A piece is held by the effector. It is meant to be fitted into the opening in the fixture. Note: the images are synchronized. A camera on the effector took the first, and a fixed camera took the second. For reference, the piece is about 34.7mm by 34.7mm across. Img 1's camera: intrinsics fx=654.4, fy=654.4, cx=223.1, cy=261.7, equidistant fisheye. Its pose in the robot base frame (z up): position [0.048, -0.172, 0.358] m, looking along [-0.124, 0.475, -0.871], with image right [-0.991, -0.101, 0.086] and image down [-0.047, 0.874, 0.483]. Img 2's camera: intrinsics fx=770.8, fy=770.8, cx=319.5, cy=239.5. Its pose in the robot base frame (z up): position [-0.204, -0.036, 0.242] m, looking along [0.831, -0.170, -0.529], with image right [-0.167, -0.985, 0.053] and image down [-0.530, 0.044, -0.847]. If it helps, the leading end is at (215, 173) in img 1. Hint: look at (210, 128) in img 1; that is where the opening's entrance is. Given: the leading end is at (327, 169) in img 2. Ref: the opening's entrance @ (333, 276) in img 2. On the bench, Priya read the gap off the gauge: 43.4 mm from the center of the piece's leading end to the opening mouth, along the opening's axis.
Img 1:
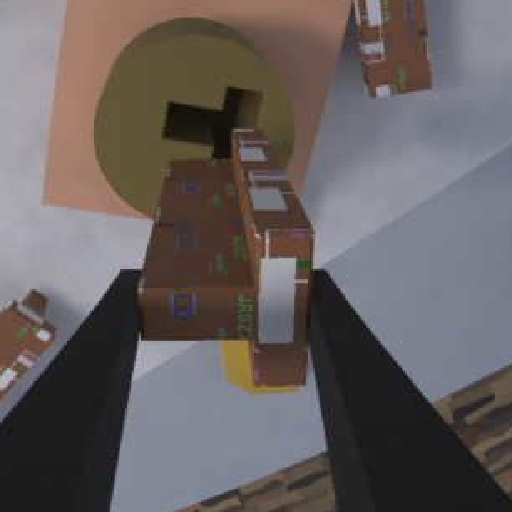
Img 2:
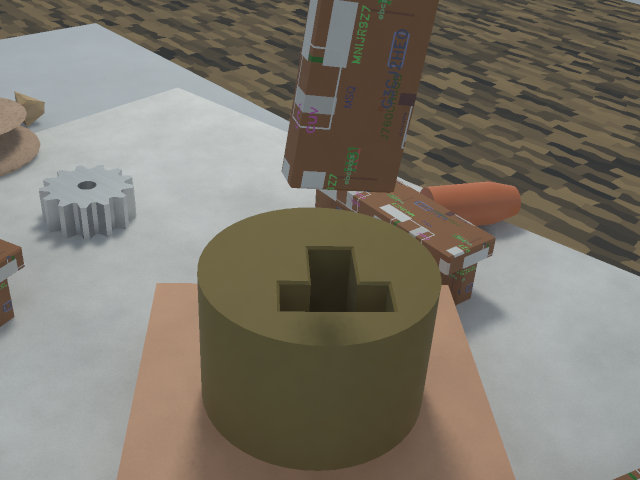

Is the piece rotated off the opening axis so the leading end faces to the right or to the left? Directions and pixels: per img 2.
left
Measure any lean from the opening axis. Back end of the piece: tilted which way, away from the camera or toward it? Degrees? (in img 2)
Away from the camera, 6°
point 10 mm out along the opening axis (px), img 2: (335, 253)
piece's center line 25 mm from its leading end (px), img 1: (216, 190)
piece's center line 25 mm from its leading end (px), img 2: (341, 97)
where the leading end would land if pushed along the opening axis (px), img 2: (320, 276)
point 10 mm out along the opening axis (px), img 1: (212, 135)
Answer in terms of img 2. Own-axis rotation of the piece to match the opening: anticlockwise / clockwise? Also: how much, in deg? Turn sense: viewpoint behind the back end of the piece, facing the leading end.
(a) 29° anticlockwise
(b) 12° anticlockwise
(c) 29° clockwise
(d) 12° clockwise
d
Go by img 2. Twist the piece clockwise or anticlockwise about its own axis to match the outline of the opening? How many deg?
12° clockwise
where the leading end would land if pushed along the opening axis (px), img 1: (208, 138)
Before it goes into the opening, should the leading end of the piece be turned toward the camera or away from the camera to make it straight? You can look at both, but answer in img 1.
toward
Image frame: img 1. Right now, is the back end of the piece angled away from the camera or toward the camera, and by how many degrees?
Toward the camera, 9 degrees
